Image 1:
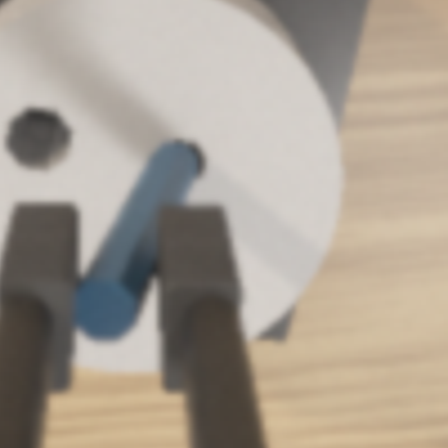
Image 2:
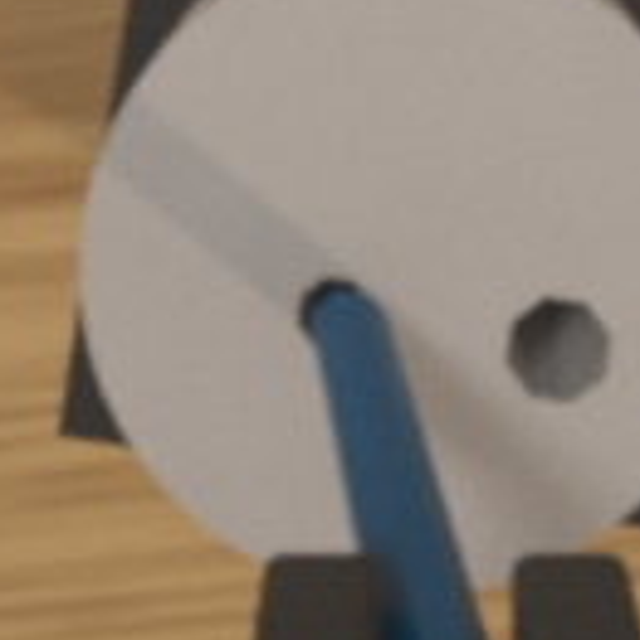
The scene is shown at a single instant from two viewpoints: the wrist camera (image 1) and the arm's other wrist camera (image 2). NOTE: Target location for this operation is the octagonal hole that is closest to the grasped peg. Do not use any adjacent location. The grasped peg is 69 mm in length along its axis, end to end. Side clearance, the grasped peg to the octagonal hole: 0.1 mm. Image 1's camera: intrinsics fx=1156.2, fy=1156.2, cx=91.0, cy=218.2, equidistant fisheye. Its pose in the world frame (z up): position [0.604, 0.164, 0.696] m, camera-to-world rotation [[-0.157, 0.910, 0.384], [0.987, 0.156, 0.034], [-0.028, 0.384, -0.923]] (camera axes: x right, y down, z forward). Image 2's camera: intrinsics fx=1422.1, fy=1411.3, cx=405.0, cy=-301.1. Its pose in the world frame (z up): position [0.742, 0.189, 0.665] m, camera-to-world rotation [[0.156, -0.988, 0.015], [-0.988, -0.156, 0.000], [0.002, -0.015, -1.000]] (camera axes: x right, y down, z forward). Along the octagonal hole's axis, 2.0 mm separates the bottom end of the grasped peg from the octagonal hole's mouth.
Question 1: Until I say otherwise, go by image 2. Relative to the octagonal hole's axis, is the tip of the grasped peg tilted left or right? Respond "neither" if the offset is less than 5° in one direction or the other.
Left
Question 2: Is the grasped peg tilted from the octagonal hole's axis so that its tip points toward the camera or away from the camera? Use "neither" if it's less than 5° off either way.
neither
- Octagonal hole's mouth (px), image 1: [182, 162]
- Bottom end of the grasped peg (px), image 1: [173, 164]
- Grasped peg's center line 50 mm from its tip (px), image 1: [128, 259]
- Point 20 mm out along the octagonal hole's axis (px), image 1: [188, 203]
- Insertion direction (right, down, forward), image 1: [0.03, -0.38, 0.92]
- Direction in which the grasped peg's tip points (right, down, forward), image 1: [0.19, -0.31, 0.93]
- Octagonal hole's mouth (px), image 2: [334, 314]
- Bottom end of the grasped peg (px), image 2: [348, 325]
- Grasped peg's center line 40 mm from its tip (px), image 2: [407, 551]
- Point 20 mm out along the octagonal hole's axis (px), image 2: [325, 396]
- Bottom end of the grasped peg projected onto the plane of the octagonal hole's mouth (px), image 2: [349, 317]
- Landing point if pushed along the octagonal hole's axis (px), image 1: [173, 160]
